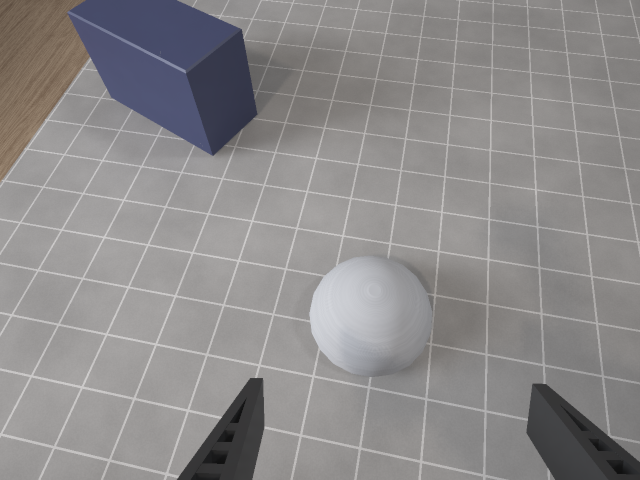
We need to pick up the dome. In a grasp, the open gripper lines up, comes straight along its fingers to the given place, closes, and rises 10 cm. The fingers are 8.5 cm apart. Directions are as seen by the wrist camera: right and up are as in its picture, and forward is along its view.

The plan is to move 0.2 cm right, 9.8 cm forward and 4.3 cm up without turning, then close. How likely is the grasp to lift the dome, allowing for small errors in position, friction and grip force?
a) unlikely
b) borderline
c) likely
a

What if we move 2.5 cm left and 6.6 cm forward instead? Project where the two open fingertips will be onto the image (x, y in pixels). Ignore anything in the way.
(226, 353) and (409, 356)

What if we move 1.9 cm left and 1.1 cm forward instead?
(212, 391) and (457, 396)

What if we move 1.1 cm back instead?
(259, 415) and (545, 421)

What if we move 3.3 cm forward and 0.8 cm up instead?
(274, 354) and (490, 358)

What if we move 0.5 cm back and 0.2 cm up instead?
(261, 403) and (537, 409)
